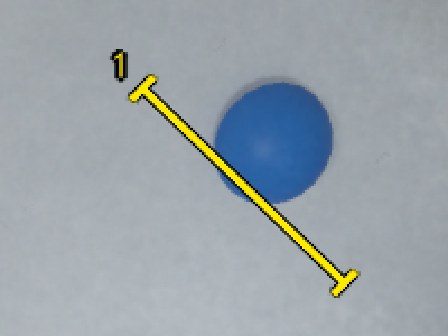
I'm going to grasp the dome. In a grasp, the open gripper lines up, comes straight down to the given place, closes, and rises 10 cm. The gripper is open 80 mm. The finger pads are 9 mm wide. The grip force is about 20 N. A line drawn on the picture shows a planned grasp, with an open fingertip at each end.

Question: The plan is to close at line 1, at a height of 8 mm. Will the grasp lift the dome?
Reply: No.
